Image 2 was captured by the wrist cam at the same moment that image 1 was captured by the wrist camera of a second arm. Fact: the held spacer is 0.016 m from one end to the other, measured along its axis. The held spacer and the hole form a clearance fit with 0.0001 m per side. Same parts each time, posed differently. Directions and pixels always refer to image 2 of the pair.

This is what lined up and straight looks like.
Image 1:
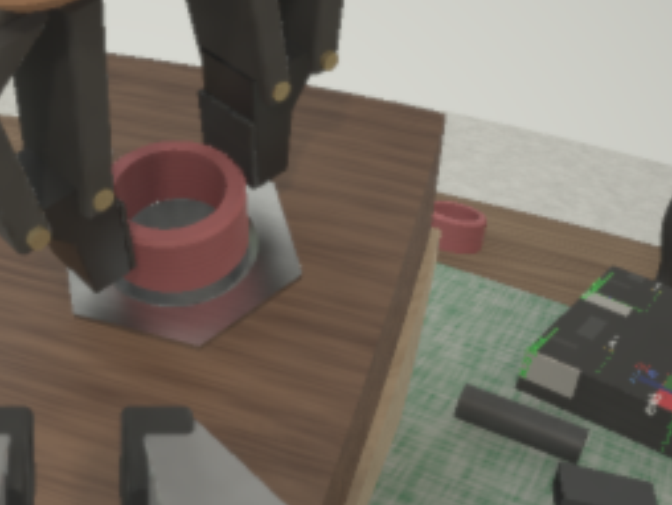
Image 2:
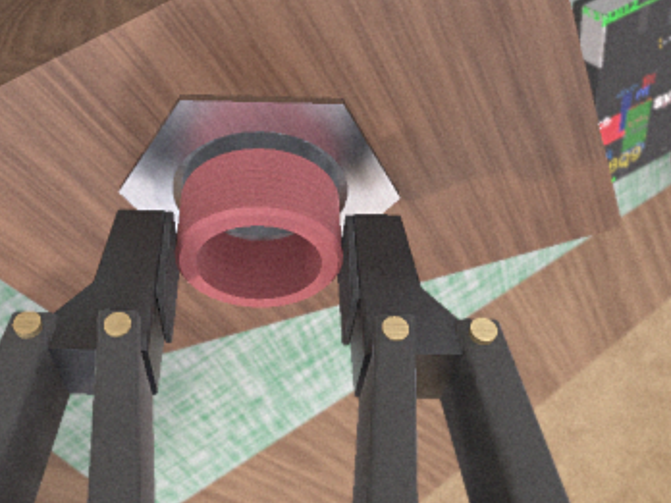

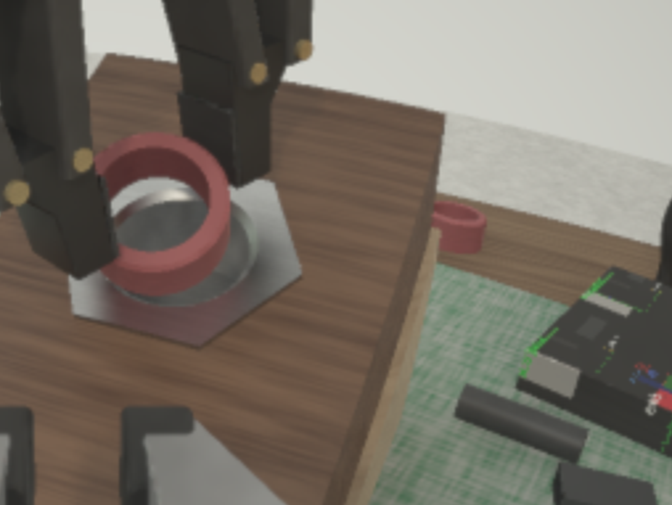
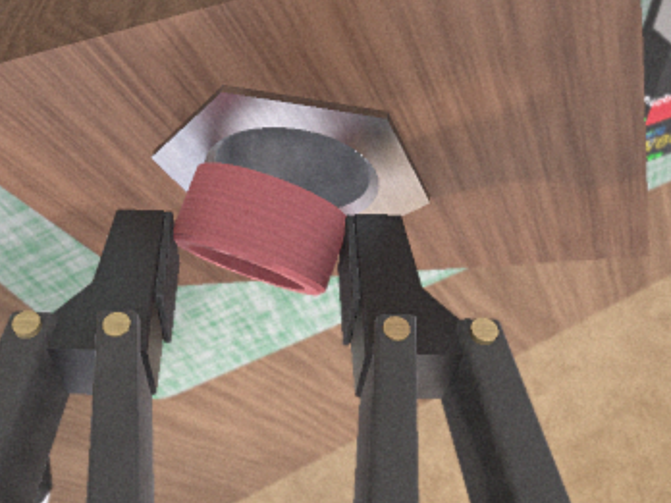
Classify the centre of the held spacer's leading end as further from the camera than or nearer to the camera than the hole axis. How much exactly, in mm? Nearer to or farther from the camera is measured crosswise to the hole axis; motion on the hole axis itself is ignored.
Nearer, 3 mm
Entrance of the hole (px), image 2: (290, 180)

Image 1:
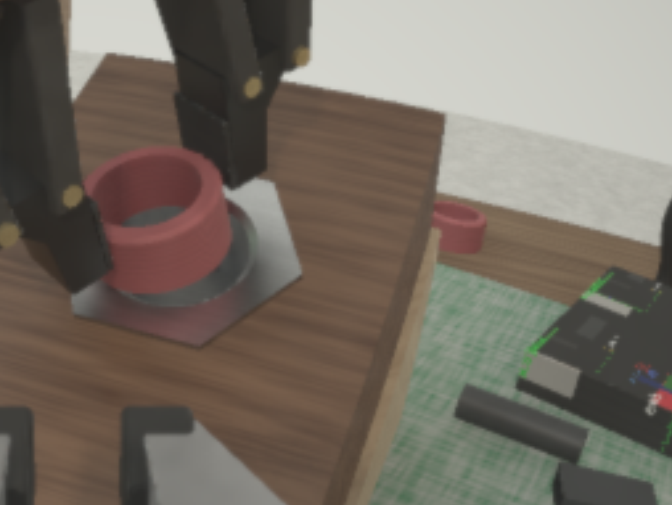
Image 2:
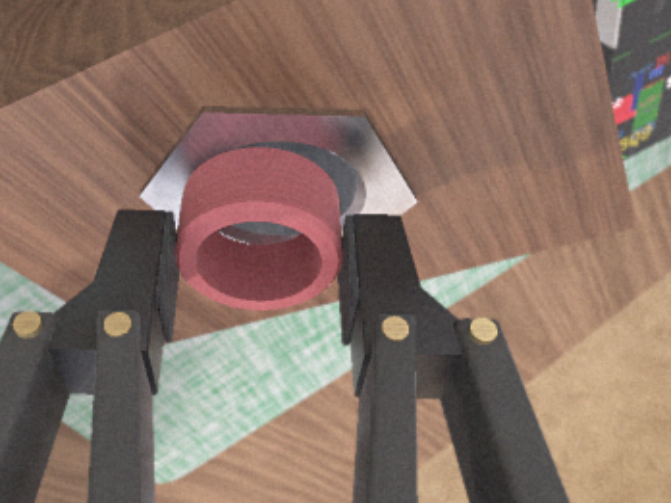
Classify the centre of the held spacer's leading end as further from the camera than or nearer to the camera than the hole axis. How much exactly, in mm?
Nearer, 1 mm
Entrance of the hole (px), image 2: (279, 199)

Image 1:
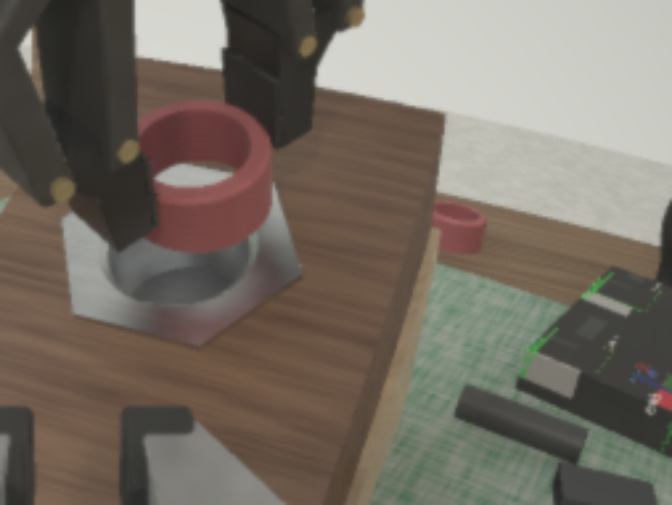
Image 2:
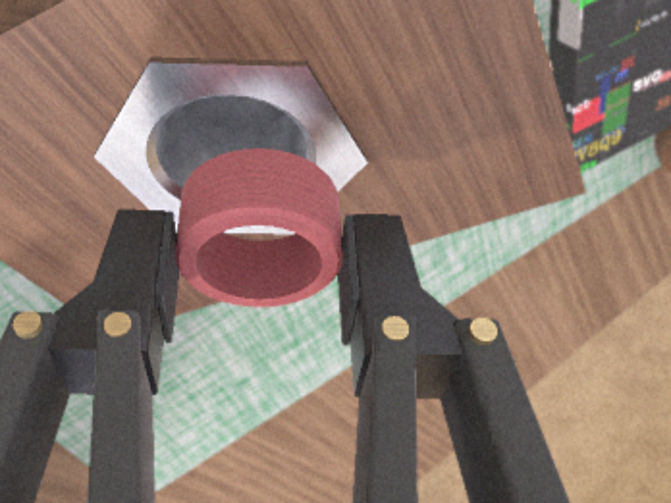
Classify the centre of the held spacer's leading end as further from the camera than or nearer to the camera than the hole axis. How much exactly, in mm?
Further, 1 mm
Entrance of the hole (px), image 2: (231, 160)
